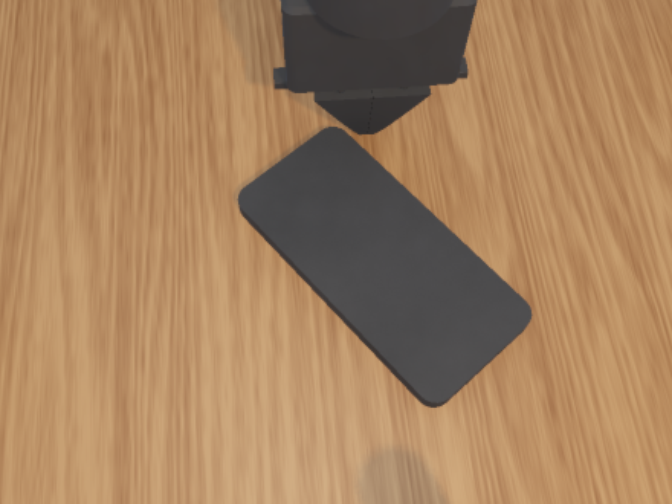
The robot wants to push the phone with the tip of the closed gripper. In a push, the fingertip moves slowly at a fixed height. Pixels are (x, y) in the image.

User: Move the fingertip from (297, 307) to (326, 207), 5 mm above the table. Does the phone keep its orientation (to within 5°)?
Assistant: No.
